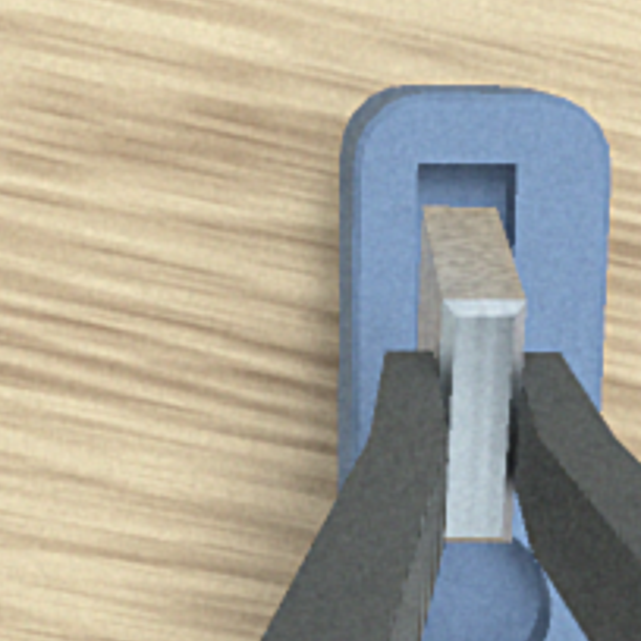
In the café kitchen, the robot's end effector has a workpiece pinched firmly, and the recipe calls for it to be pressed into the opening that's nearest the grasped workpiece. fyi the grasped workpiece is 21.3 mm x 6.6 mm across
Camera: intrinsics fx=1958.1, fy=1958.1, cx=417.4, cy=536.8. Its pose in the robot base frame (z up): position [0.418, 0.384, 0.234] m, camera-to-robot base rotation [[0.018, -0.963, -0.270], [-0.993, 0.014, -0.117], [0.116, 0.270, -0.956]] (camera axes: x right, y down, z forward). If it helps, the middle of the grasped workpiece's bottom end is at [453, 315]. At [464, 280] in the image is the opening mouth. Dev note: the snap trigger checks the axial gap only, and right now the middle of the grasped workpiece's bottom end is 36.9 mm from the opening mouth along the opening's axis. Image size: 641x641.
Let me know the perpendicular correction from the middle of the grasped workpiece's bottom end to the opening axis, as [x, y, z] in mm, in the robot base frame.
[-2.1, -6.3, 0.0]
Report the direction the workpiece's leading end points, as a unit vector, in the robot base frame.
[0.19, -0.05, -0.98]
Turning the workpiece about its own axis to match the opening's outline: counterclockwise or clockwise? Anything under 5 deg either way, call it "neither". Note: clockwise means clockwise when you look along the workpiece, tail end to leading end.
neither
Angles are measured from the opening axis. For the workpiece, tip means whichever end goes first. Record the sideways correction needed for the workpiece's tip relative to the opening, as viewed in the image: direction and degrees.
Left, 3°
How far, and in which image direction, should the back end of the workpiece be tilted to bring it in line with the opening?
3° to the right
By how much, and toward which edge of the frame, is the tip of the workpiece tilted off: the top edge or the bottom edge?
11° toward the top edge
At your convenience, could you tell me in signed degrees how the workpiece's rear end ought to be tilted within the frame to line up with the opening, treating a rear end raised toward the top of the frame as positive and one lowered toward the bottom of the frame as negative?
+11°
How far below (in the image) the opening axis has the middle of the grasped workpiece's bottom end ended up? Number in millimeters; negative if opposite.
-2.2
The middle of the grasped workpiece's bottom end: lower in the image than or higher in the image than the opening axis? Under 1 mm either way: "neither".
higher
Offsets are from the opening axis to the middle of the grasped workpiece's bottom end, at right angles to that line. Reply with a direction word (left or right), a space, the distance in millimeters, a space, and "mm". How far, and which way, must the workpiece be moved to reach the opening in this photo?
right 6.2 mm
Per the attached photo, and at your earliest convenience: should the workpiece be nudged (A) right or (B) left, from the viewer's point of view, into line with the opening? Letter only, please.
A
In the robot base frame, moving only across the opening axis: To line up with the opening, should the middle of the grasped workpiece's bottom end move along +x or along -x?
-x
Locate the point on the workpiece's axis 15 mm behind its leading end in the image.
[467, 376]
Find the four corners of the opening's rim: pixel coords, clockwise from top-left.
[417, 162], [517, 163], [509, 393], [413, 394]
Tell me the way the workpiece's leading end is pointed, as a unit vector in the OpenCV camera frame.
[-0.06, -0.45, 0.89]
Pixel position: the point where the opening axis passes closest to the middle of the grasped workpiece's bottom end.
[519, 337]
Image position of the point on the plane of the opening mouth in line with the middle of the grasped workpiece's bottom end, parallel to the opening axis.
[408, 261]
